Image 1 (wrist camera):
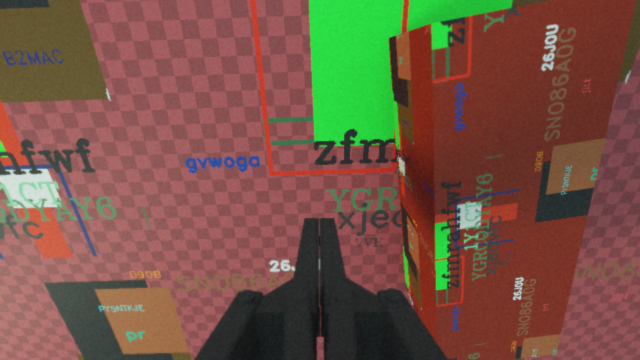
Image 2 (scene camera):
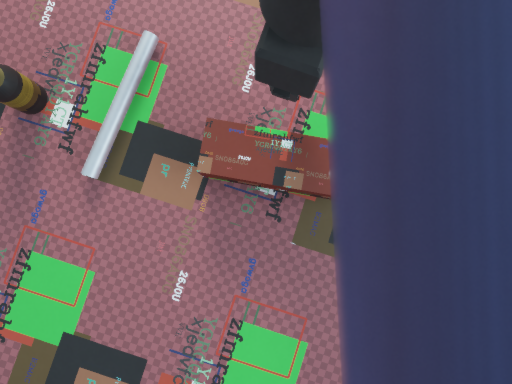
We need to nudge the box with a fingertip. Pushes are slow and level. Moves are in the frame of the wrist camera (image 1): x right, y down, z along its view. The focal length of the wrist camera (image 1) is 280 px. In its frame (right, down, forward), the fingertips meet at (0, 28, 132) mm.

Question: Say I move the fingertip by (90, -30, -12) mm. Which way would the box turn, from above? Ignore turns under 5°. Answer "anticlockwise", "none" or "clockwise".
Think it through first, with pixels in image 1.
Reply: The push goes from (319, 239) to (530, 176).
In image 1, it goes mostly right.
The center of mass is at (474, 199). Projected to the push's height, it's at (493, 216).
The push's line passes above the center of mass.
Pushing right, above the center of mass, turns it clockwise.
Answer: clockwise

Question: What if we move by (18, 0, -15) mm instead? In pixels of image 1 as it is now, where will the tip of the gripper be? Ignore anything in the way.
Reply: (363, 247)

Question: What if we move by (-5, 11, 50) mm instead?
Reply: (311, 240)

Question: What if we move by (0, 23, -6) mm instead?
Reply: (319, 293)

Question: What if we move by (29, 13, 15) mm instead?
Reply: (374, 257)
